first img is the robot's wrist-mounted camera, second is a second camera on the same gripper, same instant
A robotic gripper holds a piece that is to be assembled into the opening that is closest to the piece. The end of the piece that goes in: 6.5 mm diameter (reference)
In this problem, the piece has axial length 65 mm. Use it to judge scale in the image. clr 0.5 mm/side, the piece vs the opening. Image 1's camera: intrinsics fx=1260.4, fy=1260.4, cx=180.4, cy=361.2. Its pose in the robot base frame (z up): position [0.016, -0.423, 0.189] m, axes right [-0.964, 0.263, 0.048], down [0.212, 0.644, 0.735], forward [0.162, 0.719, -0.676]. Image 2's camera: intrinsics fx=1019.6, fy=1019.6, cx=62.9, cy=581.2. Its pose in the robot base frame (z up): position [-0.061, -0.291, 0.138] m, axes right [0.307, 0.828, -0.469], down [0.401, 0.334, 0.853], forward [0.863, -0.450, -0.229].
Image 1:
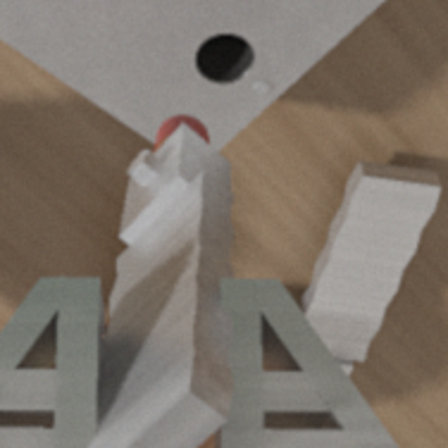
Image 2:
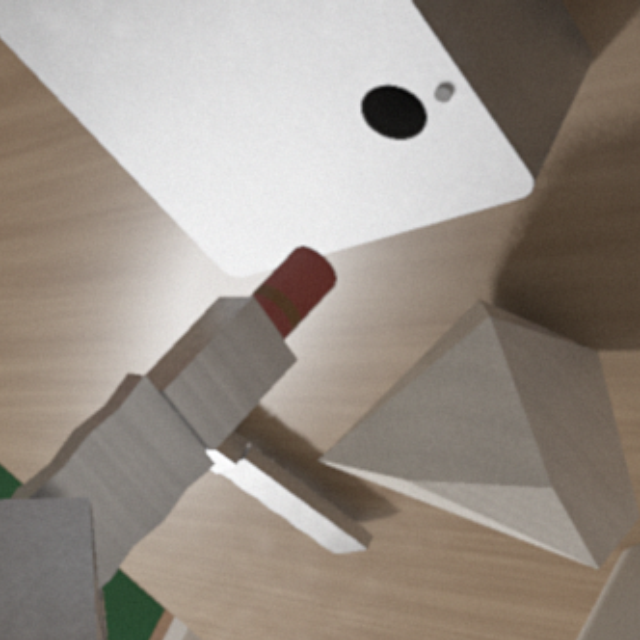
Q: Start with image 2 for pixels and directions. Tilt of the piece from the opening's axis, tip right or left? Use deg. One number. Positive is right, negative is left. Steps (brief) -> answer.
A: Tip at [315, 265]
30 mm back along its center line: [139, 454]
If it were straight, that would be at [201, 483]
The difference has a component of 69.2 px left
At about 9.1 px/mm, that's 69.2 / 9.1 = 7.6 mm
Its tail end leans asin(7.6 / 30) = 15° that way, so its tip points right
So: 15
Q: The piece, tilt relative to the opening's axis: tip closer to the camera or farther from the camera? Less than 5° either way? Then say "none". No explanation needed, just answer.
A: closer
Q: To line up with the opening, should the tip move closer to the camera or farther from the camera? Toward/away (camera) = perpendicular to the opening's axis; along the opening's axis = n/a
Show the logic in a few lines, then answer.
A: Image 2: tip at [315, 265], opening at [393, 113]
Image 1: tip at [182, 139], opening at [224, 59]
Let g be the gap along the axis, d the offset away from image 2's camera, and s the offset to the right in image 2
s ≈ 0.3 mm
In image 2 it looks 17.2 mm out along the axis: 0.74 g + 0.67 d = 17.2
In image 1 it looks -6.2 mm across the axis (right is positive): -0.96 d - 0.27 s = -6.2
Solving: g = 17.5 mm, d = 6.4 mm
So: closer
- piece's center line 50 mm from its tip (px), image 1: [162, 355]
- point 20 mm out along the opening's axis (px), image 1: [236, 154]
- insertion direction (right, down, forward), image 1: [-0.05, -0.74, 0.68]
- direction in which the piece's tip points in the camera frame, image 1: [0.04, -0.53, 0.85]
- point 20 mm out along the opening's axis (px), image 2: [320, 251]
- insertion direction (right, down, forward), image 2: [0.47, -0.85, 0.23]
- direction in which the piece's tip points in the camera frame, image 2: [0.68, -0.73, 0.09]
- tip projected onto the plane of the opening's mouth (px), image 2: [376, 150]
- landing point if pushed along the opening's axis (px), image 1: [176, 56]
